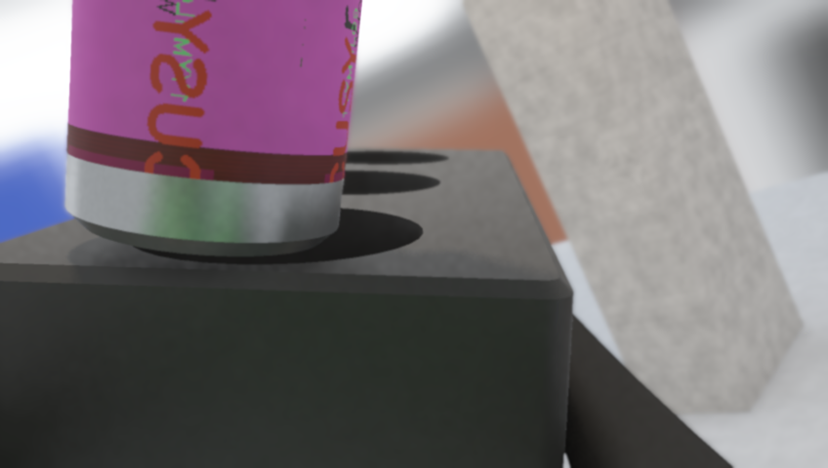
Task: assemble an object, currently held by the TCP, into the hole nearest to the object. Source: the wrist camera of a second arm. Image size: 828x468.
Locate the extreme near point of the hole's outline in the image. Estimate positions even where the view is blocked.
[290, 263]
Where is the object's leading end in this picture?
[207, 228]
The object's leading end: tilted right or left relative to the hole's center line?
Left
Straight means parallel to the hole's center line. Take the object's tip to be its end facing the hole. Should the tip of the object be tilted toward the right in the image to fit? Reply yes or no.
yes
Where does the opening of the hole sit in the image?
[281, 229]
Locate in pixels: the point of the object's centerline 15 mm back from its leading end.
[216, 107]
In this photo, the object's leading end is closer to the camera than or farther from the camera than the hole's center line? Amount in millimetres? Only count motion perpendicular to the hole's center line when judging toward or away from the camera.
6 mm closer
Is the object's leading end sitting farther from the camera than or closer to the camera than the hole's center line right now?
Closer
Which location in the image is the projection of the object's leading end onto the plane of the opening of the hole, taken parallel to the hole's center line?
[208, 242]
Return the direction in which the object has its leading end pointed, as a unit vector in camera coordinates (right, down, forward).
[-0.13, 0.97, 0.18]
